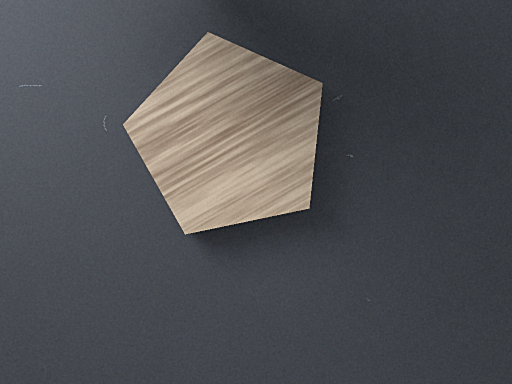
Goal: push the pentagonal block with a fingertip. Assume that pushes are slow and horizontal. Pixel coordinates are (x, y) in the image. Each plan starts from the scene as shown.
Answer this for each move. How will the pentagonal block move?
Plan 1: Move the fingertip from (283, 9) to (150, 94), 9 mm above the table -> It slides, and turns counterclockwise by about 35° (seen from above).
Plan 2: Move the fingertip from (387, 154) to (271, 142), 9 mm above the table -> It slides along with almost no turn.
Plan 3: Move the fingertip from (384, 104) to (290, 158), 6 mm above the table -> It slides, and turns clockwise by about 15° (seen from above).
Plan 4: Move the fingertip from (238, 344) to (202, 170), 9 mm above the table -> It slides, and turns clockwise by about 10° (seen from above).
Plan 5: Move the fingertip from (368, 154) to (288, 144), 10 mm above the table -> It slides along with almost no turn.
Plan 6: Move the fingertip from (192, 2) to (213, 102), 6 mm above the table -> It slides along with almost no turn.
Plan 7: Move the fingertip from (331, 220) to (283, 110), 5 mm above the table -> It slides, and turns counterclockwise by about 20° (seen from above).
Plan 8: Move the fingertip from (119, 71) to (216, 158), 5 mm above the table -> It slides, and turns counterclockwise by about 15° (seen from above).
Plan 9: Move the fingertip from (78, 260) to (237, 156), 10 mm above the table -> It slides, and turns counterclockwise by about 15° (seen from above).
